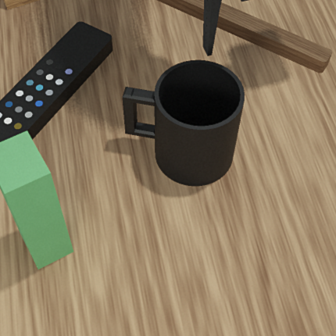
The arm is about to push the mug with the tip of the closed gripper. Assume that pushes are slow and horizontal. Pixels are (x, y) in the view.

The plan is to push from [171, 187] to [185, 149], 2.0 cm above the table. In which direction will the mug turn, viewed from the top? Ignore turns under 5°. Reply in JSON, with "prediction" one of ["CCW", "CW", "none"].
{"prediction": "none"}
